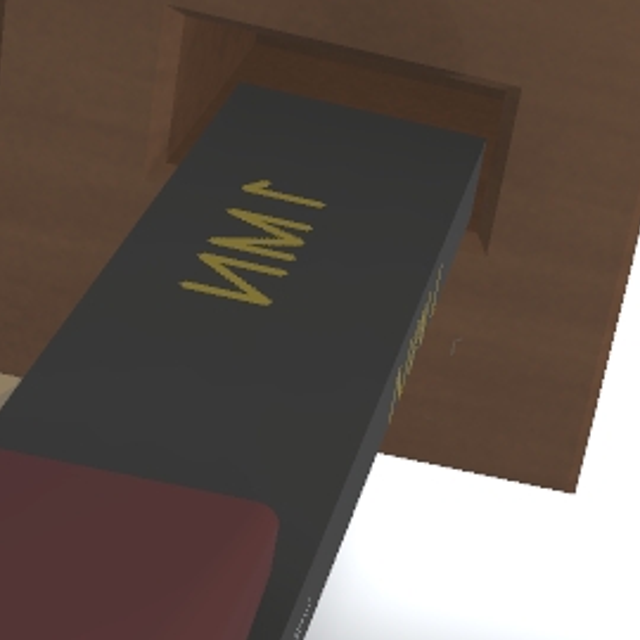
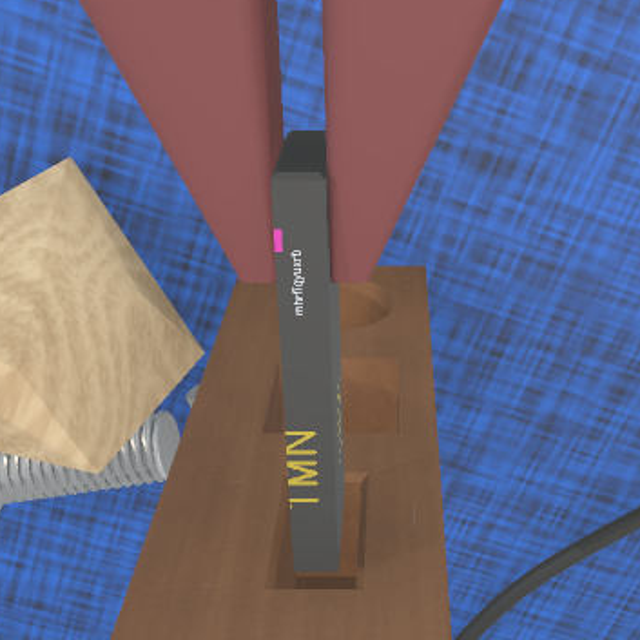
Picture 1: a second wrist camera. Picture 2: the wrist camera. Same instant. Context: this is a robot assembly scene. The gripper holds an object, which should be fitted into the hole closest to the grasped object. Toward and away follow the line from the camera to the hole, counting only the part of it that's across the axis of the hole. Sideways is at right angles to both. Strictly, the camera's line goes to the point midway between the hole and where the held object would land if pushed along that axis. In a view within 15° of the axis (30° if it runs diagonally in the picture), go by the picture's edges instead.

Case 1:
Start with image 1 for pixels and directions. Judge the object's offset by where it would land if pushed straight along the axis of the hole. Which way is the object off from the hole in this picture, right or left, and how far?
Right, 2.4 mm
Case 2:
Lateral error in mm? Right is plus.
2.4 mm
